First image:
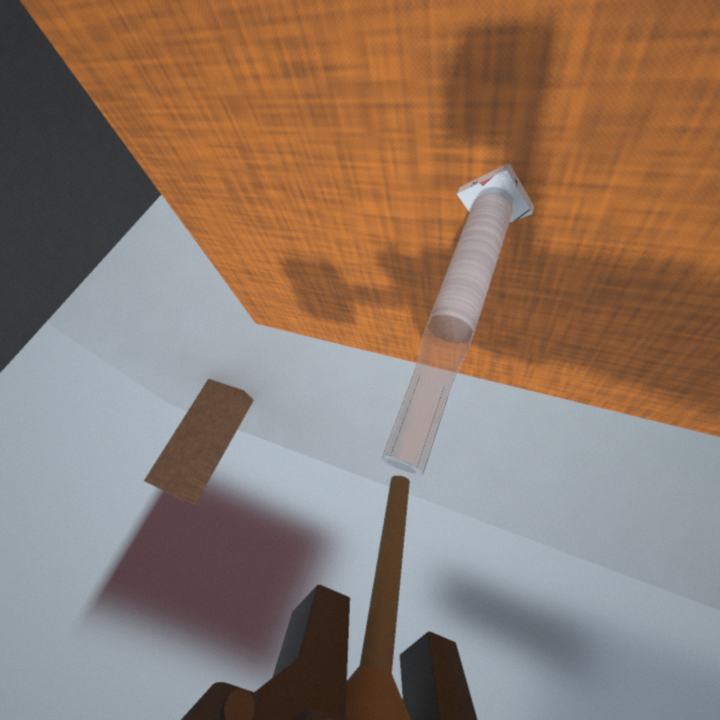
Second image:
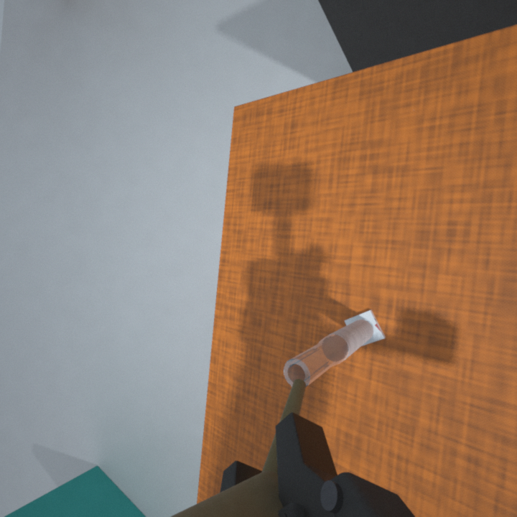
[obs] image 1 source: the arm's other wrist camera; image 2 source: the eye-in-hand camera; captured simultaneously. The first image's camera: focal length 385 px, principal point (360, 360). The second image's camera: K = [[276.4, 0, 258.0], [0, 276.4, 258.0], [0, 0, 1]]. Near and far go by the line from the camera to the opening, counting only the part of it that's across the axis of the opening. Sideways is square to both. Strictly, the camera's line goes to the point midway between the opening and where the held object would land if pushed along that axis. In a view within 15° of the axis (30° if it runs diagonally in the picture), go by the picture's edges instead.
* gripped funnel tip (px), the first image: (400, 480)
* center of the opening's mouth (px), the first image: (401, 466)
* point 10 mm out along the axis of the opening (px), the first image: (390, 499)
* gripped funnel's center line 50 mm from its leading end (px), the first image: (370, 711)
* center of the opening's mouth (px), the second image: (296, 374)
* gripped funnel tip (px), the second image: (299, 384)
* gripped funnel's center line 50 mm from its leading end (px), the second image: (264, 504)
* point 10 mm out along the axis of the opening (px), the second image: (285, 381)
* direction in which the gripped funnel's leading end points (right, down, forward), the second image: [0.32, -0.22, 0.92]
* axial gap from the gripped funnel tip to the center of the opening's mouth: 4.8 mm
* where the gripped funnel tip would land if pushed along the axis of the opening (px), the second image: (304, 380)
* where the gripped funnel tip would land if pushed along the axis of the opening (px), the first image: (405, 464)
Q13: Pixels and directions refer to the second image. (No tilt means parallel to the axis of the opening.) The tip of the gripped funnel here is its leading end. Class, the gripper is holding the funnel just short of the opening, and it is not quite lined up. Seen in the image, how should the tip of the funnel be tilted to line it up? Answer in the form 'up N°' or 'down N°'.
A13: down 21.4°
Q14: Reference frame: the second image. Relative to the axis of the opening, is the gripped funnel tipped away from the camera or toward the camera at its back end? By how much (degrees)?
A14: toward, 1.2 degrees
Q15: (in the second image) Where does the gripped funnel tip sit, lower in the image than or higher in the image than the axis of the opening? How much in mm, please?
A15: lower, 4.3 mm
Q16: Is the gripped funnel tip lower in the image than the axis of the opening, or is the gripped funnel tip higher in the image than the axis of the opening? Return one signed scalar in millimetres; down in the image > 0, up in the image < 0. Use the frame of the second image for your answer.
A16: 4.3
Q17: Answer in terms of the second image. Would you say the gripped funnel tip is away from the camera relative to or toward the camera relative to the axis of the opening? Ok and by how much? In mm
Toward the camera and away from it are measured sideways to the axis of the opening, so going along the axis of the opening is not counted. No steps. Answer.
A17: toward, 1.7 mm
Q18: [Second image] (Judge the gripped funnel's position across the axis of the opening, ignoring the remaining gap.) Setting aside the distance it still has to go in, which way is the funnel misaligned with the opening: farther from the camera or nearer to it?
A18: Nearer
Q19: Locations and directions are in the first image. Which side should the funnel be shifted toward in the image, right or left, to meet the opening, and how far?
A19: Left, 0.8 mm
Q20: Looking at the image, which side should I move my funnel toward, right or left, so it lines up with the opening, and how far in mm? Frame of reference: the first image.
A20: Left, 0.8 mm
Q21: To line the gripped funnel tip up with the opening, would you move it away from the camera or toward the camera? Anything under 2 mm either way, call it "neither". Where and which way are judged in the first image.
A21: away
